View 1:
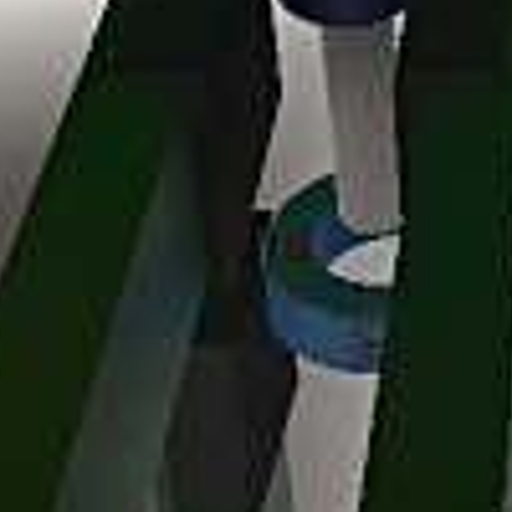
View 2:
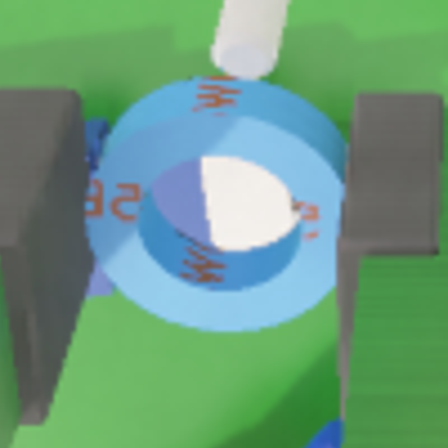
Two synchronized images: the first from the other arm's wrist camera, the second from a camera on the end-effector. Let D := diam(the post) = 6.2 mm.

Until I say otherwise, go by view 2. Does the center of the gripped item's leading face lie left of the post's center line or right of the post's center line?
Right
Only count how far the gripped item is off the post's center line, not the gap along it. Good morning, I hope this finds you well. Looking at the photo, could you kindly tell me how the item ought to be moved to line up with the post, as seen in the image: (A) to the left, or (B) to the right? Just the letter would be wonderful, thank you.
A
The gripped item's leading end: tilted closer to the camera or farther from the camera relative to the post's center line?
Farther
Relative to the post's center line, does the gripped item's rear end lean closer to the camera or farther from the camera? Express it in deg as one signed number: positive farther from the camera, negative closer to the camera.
-11.3
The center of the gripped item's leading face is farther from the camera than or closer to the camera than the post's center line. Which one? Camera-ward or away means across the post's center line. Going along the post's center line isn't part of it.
Farther
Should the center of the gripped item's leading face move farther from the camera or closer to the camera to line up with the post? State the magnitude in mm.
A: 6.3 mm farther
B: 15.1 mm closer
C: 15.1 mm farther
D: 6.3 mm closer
D
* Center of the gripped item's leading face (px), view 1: (390, 232)
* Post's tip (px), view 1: (374, 213)
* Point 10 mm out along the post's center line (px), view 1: (381, 290)
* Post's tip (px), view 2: (242, 61)
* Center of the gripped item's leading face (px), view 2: (230, 184)
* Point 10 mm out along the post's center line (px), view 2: (224, 138)
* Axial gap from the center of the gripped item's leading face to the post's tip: 9.6 mm
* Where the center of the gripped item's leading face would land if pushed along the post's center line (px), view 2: (246, 109)
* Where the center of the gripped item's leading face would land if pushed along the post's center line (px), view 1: (384, 159)
